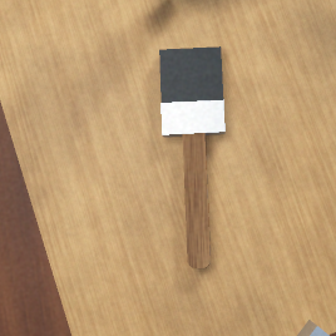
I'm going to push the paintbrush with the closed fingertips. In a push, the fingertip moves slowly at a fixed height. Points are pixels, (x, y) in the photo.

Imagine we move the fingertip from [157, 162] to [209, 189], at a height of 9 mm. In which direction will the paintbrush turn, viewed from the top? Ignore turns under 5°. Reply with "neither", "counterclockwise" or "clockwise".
counterclockwise
